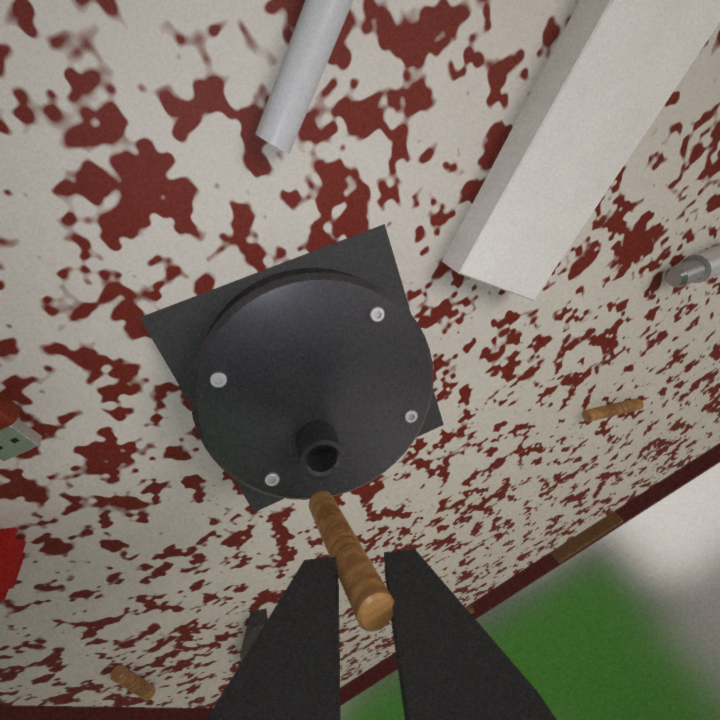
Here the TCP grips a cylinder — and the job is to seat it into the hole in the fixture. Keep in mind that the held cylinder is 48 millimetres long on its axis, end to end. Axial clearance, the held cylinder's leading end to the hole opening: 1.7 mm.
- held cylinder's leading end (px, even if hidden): (320, 502)
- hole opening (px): (322, 460)
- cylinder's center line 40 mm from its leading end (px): (363, 586)
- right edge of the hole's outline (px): (337, 455)
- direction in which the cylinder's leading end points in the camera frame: [-0.32, -0.11, 0.94]
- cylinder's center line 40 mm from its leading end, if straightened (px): (350, 620)
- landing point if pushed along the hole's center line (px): (320, 498)
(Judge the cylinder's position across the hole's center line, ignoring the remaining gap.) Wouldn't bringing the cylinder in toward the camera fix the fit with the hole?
Yes
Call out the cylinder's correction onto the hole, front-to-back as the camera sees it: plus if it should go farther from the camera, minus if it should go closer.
-13.3 mm
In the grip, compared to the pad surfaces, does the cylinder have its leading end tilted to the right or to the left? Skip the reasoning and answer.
left
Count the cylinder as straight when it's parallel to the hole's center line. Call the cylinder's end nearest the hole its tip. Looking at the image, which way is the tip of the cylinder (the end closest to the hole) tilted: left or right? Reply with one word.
left
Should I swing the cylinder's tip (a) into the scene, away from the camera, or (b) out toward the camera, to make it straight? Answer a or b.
b
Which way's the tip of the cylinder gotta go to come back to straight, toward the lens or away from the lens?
Toward
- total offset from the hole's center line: 13.9 mm
